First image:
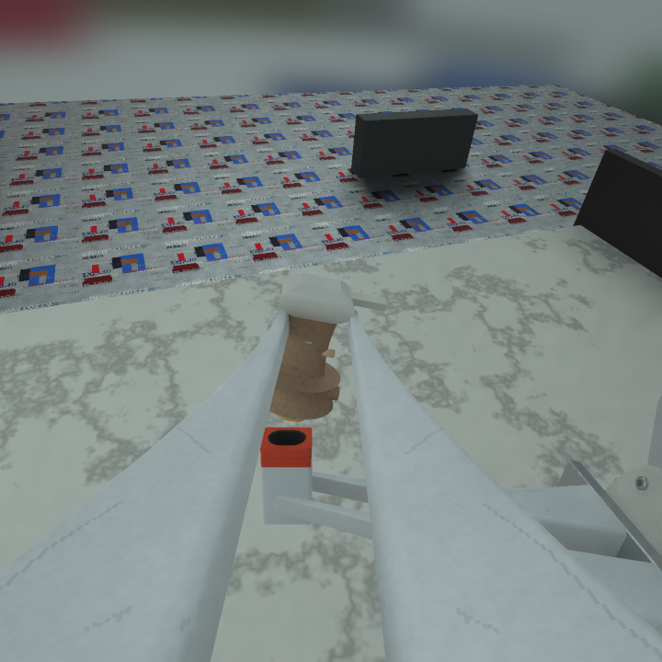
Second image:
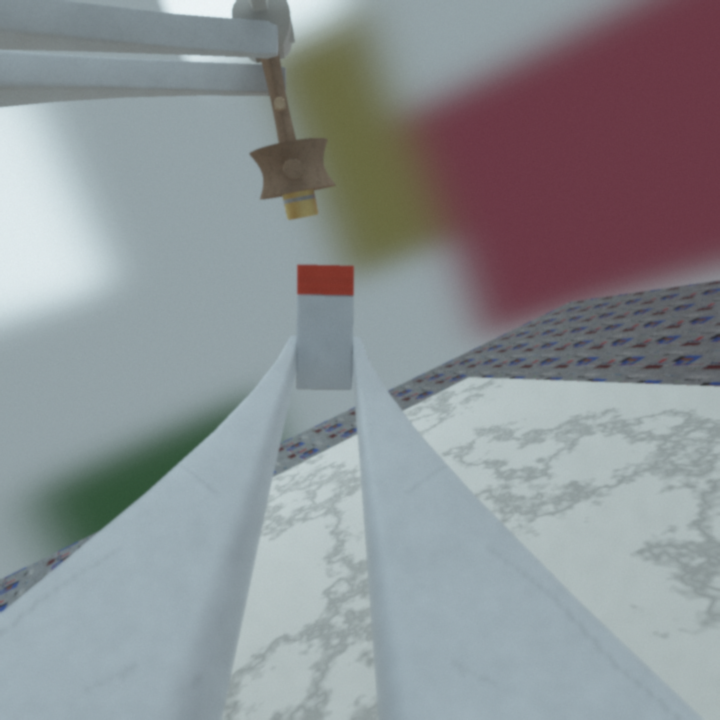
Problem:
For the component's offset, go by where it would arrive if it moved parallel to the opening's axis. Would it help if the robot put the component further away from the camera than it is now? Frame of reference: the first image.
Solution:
Yes

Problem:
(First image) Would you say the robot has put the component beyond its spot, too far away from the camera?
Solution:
No

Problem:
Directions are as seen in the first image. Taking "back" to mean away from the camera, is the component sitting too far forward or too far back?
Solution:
too far forward

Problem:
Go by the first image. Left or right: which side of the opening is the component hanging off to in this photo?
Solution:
right

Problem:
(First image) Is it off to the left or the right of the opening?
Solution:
right

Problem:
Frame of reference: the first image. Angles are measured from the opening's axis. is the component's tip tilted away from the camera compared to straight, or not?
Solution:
yes

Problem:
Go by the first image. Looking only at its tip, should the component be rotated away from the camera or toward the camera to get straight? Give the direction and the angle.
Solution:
Toward the camera, 13°

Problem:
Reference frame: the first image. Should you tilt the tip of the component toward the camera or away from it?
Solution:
toward

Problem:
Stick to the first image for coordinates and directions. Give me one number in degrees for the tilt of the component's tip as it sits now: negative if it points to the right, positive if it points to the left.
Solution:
+11°

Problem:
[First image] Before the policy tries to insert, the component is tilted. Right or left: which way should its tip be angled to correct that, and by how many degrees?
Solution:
Right, 11 degrees
